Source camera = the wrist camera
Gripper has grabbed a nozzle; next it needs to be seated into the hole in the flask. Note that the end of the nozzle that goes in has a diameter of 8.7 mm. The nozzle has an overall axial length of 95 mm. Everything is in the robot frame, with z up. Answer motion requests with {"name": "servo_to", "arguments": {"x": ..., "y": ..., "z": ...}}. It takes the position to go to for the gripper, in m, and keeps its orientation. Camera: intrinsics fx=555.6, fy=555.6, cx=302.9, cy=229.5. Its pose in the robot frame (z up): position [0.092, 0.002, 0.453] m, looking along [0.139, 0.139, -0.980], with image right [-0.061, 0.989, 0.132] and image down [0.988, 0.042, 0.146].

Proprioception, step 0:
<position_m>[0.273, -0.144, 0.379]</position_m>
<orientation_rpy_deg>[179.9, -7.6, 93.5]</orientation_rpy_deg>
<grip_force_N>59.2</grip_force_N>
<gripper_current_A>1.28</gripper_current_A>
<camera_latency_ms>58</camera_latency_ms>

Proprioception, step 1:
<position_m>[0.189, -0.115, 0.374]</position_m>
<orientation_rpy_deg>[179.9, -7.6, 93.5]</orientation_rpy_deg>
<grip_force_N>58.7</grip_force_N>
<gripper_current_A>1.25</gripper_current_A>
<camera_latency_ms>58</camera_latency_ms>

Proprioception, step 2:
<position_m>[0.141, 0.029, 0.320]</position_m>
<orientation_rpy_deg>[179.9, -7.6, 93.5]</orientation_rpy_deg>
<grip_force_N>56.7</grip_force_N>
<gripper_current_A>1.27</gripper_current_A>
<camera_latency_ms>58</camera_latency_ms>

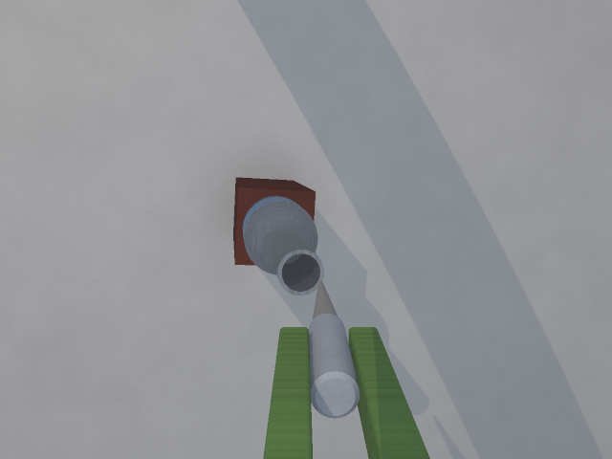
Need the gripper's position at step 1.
[0.189, -0.115, 0.374]
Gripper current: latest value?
1.27 A
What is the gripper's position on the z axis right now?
0.320 m
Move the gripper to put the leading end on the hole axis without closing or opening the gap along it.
{"name": "servo_to", "arguments": {"x": 0.140, "y": 0.023, "z": 0.320}}
